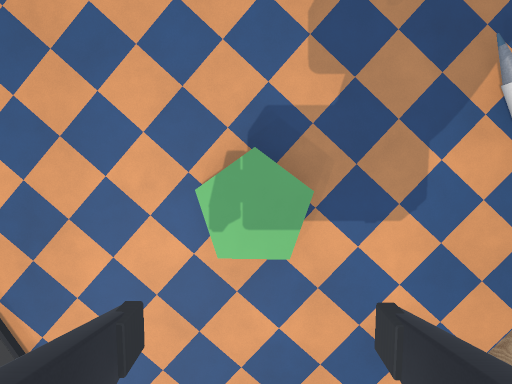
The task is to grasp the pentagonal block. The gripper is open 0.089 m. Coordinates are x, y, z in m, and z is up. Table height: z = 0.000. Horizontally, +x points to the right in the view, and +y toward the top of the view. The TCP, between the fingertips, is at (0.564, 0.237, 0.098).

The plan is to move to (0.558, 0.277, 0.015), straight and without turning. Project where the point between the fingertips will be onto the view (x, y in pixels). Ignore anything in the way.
(249, 198)

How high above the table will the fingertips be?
0.015 m

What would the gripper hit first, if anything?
Nothing
